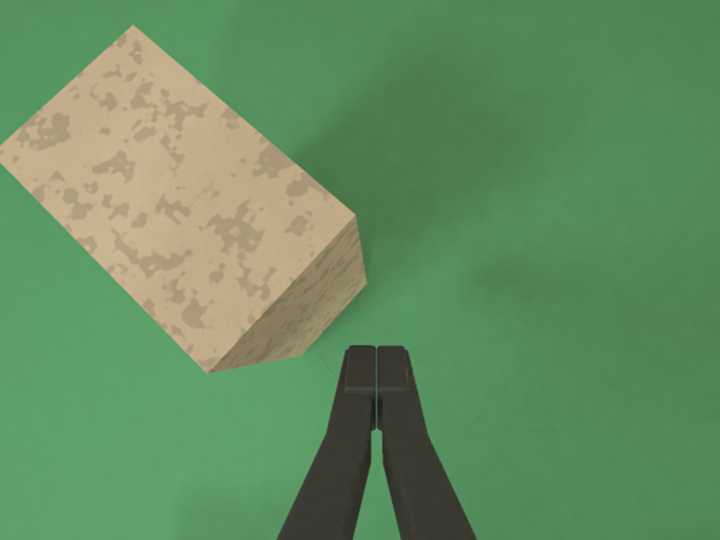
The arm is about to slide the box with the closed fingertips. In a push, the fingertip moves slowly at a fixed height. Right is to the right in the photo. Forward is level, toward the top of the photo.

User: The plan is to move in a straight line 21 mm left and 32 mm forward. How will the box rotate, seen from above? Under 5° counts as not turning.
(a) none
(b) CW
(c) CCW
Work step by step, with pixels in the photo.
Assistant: The push goes from [376, 365] to [301, 245].
In the photo, it goes mostly up.
The center of mass is at [243, 240]. Projected to the push's height, it's at [235, 234].
The push's line passes right of the center of mass.
Pushing up, right of the center of mass, turns it counterclockwise.
Answer: c

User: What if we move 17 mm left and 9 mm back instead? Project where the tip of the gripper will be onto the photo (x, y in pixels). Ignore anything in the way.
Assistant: [308, 401]

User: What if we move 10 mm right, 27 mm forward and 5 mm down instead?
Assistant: [411, 265]

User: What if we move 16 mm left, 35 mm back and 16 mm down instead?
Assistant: [320, 487]

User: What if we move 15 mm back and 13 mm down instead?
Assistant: [377, 416]

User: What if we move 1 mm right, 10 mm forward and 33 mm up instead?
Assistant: [381, 321]

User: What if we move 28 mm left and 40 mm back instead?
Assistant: [262, 534]
